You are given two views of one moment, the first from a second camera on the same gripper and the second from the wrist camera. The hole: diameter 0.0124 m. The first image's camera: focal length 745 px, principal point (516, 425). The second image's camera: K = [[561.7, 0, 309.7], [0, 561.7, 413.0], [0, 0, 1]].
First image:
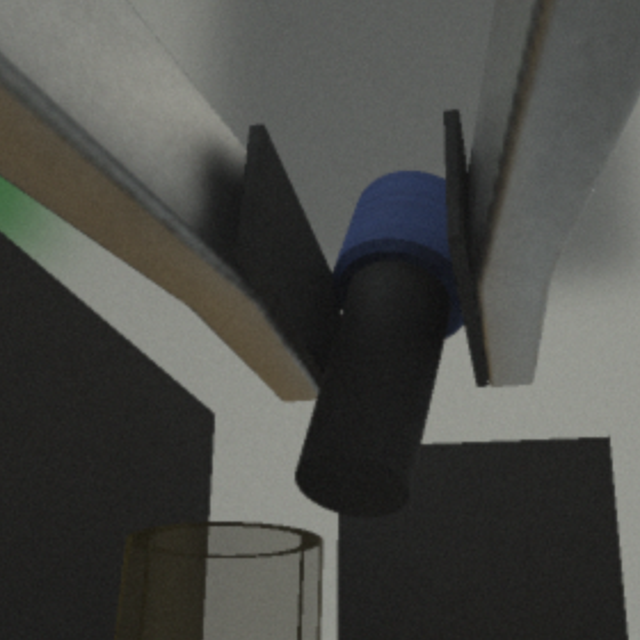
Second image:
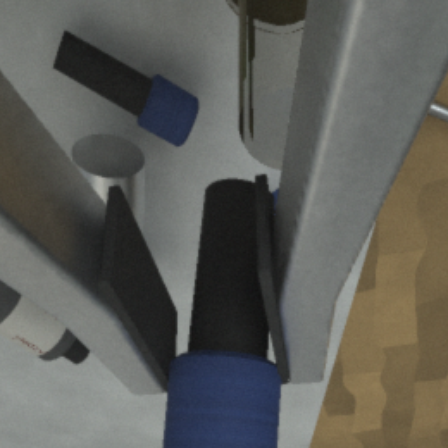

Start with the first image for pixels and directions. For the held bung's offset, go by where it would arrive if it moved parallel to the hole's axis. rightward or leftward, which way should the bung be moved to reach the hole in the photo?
leftward
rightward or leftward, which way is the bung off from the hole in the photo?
rightward
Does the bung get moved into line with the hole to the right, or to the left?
left
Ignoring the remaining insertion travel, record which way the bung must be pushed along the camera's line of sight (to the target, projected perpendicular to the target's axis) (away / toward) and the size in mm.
Toward, 4.1 mm
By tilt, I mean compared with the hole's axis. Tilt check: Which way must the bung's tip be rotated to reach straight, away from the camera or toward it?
The tip must be rotated 16.5° away from the camera.
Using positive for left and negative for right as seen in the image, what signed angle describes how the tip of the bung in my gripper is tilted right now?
12.8°
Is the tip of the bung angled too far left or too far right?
Too far left
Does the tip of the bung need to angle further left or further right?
Further right
